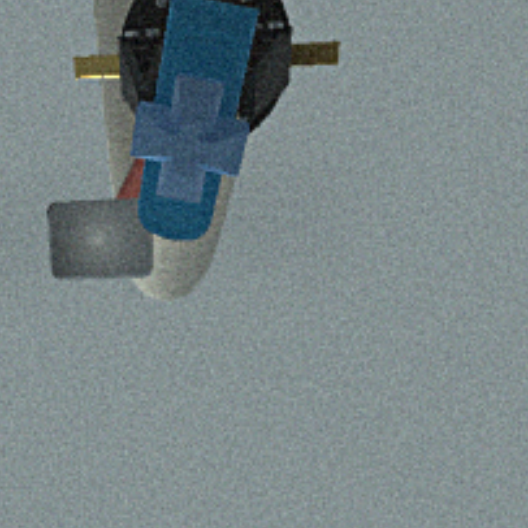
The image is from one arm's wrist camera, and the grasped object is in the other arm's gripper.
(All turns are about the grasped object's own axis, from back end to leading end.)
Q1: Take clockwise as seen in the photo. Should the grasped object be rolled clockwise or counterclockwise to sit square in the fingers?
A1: counterclockwise

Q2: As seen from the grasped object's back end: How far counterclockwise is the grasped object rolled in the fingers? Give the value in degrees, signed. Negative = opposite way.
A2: +12.8

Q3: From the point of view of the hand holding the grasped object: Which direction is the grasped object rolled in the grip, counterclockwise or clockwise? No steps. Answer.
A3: counterclockwise

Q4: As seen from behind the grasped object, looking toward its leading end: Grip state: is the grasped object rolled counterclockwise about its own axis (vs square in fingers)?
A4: yes
